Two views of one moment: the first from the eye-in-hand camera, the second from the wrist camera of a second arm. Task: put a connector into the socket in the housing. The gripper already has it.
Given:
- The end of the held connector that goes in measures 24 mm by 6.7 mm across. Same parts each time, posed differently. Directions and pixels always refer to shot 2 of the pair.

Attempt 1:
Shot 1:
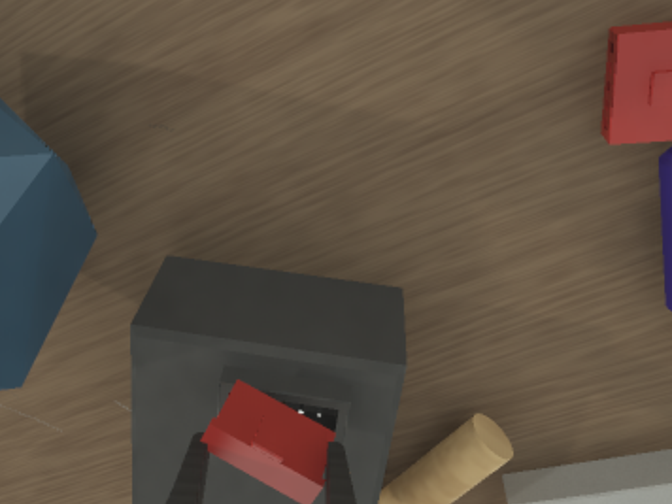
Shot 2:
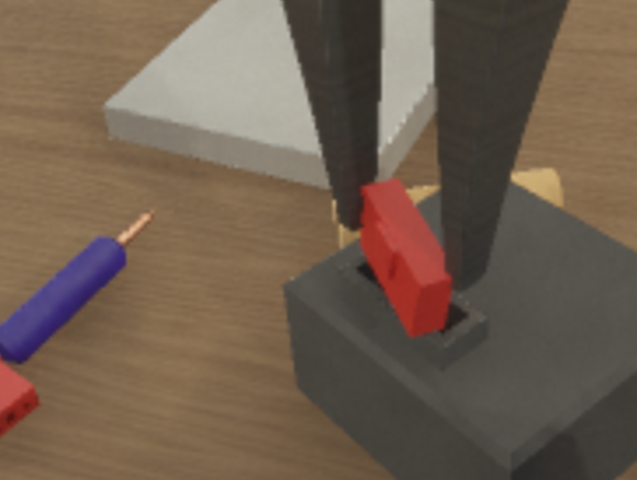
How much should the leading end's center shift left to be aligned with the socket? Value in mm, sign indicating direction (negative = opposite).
-2
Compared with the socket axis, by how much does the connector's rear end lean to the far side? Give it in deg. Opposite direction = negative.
-6
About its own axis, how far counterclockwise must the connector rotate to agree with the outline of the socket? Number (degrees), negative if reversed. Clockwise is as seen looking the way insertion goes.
18
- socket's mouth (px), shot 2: [410, 291]
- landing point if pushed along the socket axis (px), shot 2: [400, 298]
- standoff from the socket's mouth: 3 mm

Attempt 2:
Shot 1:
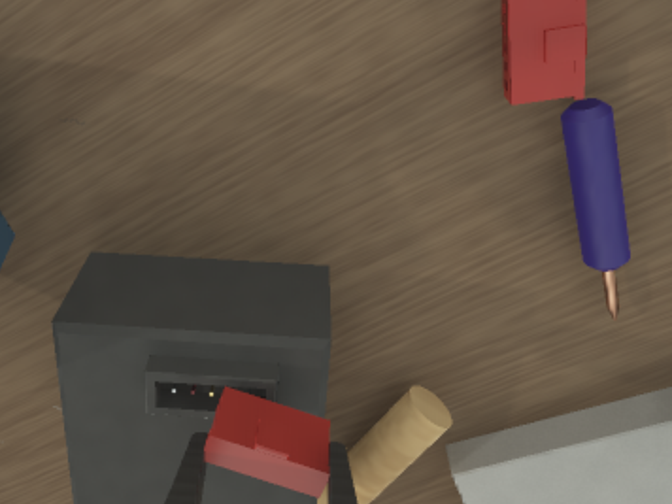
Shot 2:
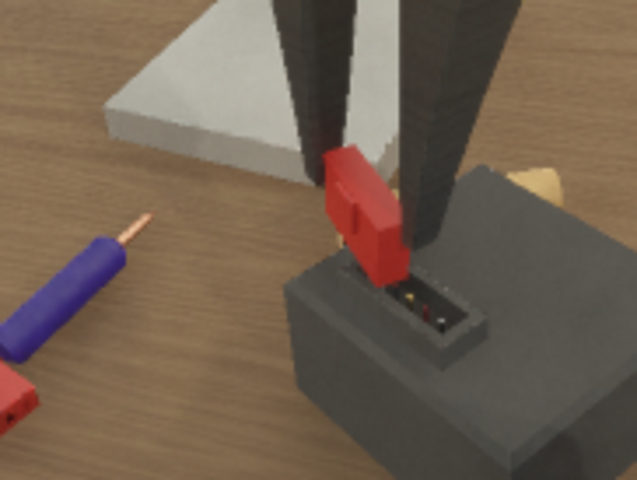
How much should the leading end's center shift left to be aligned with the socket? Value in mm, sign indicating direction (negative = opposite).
-8
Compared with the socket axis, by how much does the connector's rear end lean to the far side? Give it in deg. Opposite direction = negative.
-1
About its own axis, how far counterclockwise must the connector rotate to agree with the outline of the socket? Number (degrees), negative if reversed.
16
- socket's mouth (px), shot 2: [410, 291]
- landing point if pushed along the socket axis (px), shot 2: [366, 253]
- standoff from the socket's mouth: 2 mm
